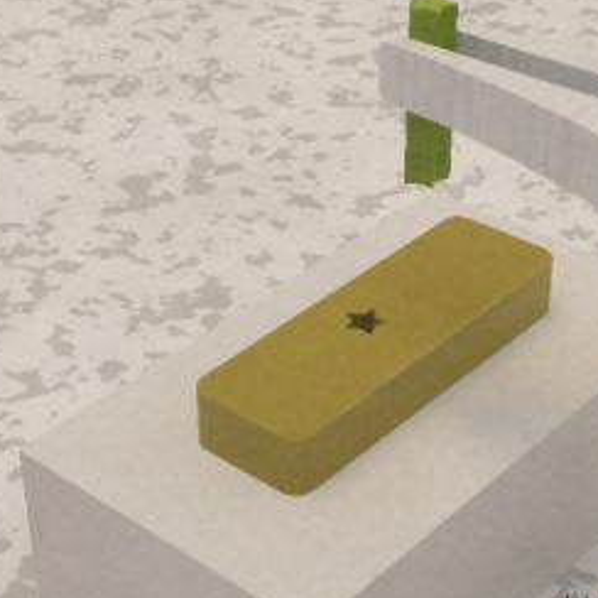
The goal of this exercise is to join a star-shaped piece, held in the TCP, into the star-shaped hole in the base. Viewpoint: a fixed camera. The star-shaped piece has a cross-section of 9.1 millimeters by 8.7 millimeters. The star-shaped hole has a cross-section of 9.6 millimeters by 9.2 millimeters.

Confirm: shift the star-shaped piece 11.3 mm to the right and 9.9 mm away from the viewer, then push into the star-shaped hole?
Not yet. That move goes the wrong way. Shift the star-shaped piece 11.3 mm to the left and 9.9 mm away from the viewer. Then push it straight in.
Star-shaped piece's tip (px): (424, 177)
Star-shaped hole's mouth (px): (364, 320)
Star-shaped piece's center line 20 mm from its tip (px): (428, 82)
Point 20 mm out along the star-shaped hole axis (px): (365, 239)
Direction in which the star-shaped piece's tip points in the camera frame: [0.02, 0.83, 0.55]
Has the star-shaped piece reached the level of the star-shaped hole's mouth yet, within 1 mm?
No
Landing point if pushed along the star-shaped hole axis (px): (418, 348)
